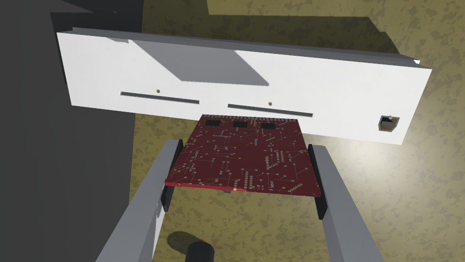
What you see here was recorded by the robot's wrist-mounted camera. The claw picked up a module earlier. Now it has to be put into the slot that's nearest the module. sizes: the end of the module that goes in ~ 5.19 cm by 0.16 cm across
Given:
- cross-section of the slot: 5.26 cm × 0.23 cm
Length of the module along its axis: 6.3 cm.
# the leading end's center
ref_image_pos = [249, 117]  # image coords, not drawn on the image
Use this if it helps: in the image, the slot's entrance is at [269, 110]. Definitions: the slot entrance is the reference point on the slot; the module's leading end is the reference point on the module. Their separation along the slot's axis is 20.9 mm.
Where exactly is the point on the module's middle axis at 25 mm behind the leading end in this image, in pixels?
[246, 138]
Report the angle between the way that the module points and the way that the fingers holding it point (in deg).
16
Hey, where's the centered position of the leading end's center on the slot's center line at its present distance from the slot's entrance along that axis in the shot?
[269, 123]
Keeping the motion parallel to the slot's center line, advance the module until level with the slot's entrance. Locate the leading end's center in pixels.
[251, 105]
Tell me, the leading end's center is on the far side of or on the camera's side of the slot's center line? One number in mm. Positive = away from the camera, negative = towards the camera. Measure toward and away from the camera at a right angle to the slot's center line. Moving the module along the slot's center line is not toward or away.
-3
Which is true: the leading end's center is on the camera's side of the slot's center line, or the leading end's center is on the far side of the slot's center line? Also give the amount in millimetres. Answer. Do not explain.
3 mm to the camera's side
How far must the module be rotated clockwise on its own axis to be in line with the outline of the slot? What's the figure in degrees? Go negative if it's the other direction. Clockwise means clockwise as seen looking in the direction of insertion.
4
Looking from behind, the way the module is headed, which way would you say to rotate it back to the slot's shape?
Clockwise.
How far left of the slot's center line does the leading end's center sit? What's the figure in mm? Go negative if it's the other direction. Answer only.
11
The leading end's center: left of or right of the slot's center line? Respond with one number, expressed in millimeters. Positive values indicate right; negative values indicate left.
-11
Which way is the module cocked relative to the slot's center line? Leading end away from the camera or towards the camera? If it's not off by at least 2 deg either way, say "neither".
neither
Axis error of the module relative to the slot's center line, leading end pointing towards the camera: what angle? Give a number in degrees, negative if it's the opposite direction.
0
